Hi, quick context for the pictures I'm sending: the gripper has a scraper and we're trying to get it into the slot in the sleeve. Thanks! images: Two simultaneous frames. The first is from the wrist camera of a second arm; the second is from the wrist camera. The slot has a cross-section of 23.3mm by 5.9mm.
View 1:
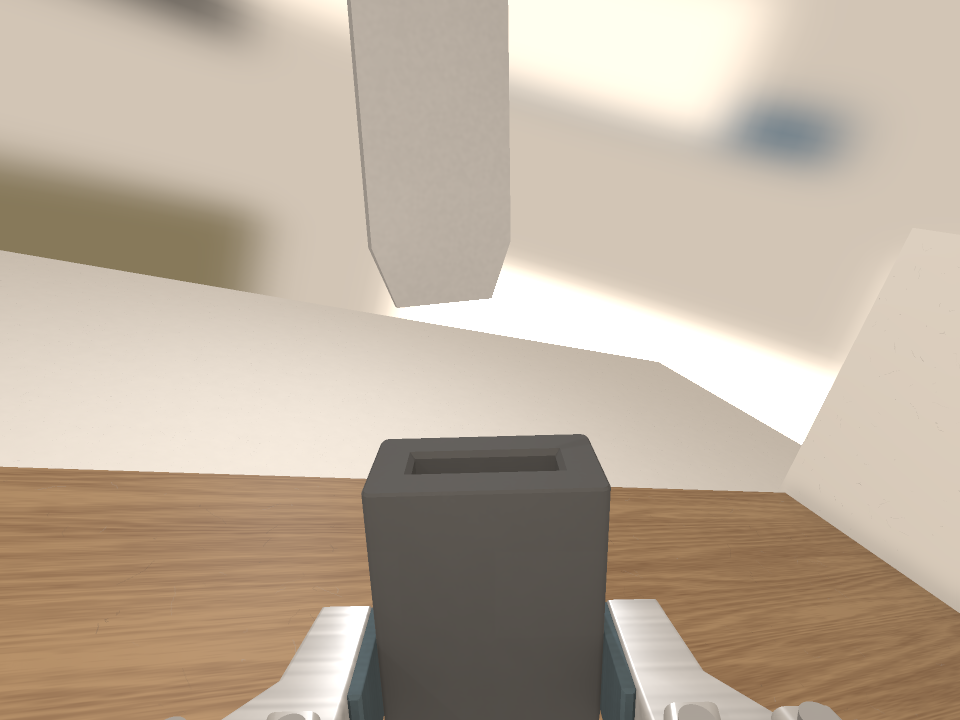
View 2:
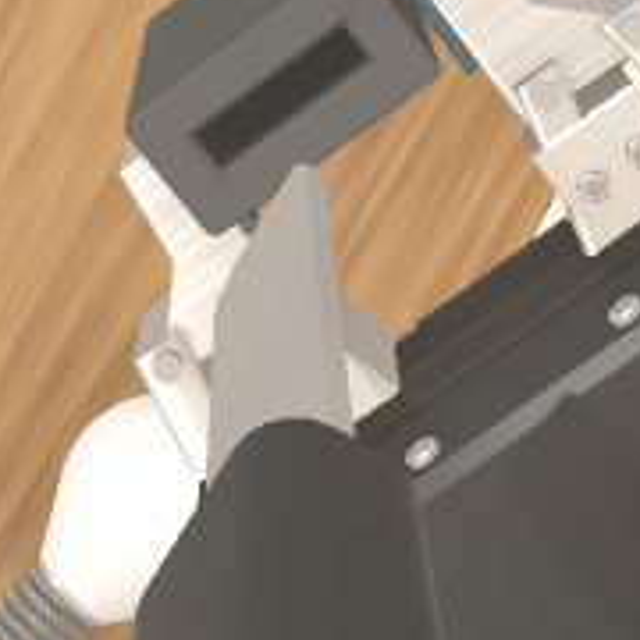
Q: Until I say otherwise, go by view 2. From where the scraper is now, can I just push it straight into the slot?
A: Not yet. Turn the scraper 23 degrees clockwise, as seen from its tail end. Move the scraper 2 mm to the right and 6 mm nearer to the camera. Then slide it straight in.
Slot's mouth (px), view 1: (485, 460)
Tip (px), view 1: (444, 302)
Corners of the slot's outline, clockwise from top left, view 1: (414, 454), (555, 450), (560, 467), (410, 471)
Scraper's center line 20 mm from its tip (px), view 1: (437, 148)
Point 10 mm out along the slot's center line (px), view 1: (483, 402)
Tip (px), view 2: (268, 218)
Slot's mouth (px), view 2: (282, 100)
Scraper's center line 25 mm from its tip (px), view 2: (270, 306)
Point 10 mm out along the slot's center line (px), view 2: (283, 124)
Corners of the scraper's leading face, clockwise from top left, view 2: (295, 164), (304, 168), (241, 271), (232, 266)
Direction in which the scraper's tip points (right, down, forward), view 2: [-0.03, -0.23, 0.97]
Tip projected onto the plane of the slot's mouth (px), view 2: (266, 144)
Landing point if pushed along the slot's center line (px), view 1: (452, 472)
